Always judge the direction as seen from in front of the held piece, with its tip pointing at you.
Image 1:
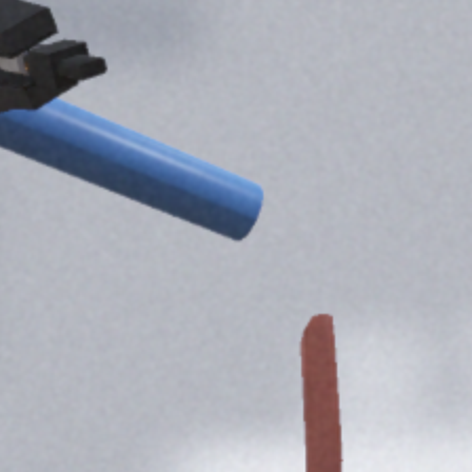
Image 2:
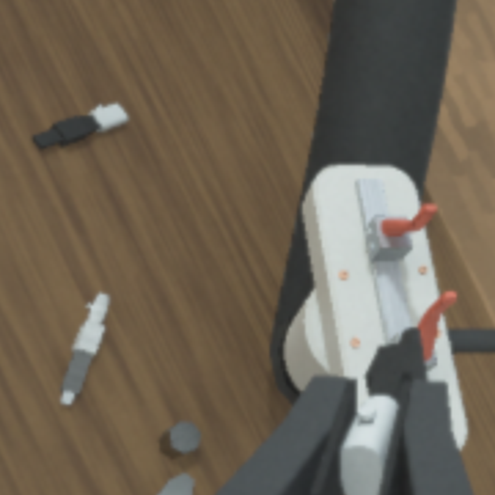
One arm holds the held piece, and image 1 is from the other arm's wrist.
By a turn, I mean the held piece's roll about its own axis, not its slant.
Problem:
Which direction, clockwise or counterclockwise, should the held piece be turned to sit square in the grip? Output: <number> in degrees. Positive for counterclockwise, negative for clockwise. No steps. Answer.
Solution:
10.5
